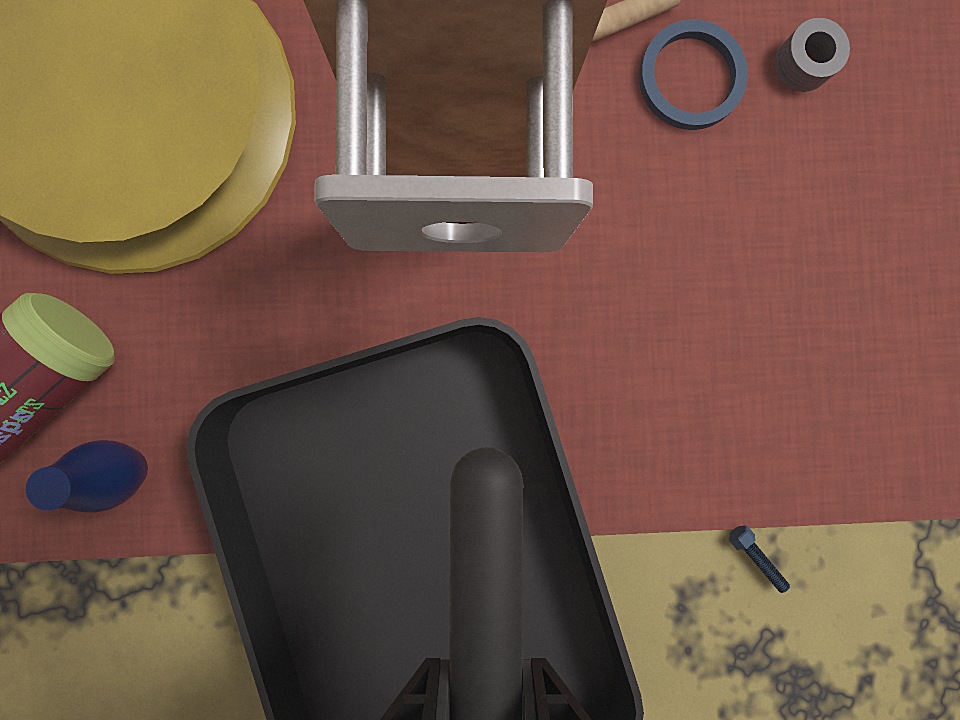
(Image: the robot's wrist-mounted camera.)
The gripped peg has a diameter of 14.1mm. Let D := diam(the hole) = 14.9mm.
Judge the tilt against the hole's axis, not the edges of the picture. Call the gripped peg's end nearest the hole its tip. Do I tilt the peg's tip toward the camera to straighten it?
No.
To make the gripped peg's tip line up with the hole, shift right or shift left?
Left
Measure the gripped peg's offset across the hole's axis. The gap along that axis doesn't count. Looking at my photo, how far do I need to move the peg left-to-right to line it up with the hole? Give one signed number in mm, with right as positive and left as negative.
-4.9 mm
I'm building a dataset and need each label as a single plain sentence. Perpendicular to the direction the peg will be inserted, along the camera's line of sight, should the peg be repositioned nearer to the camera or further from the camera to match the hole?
It should be repositioned nearer to the camera.
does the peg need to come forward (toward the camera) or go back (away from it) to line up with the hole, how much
forward, 1.5 mm
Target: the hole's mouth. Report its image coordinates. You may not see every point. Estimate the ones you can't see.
[460, 233]
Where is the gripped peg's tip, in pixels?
[486, 448]
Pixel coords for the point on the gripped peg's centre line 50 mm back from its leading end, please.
[485, 704]
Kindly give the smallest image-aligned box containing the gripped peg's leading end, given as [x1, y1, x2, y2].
[479, 447, 493, 449]
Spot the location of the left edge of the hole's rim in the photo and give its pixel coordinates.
[421, 233]
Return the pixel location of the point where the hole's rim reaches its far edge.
[461, 242]
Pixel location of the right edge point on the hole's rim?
[499, 233]
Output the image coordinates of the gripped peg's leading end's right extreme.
[493, 448]
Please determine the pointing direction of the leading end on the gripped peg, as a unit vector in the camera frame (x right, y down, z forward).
[0.00, -1.00, -0.02]
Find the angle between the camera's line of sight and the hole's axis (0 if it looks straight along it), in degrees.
75 degrees
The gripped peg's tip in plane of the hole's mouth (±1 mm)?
No
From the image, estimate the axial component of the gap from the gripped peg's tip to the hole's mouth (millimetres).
41.2 mm
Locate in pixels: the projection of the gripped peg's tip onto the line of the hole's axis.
[460, 449]
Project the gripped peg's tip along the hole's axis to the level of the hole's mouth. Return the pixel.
[486, 235]
